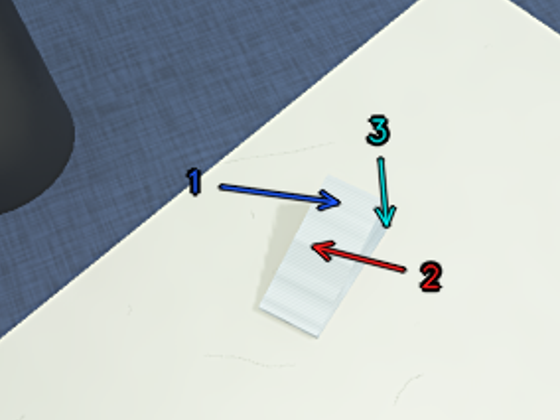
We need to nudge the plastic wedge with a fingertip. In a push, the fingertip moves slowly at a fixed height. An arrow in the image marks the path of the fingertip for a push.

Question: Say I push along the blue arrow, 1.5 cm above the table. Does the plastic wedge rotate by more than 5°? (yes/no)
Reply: yes
